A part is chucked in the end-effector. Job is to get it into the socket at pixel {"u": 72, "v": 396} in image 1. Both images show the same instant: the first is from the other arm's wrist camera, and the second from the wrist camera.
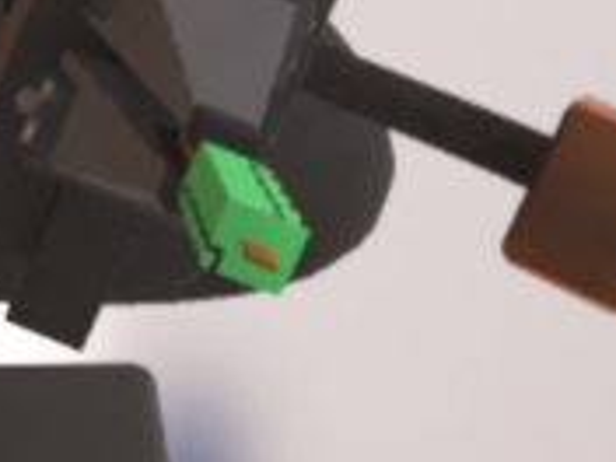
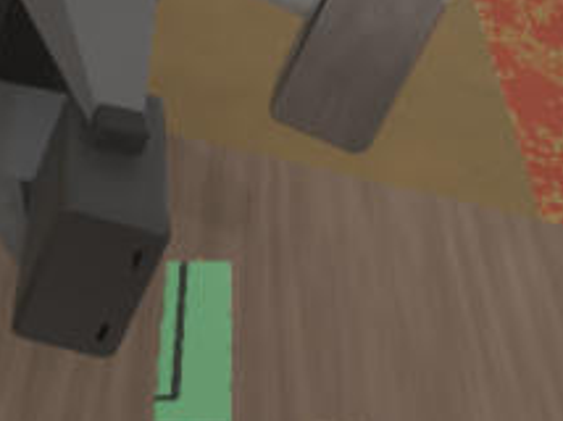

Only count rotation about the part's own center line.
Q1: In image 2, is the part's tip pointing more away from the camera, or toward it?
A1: away
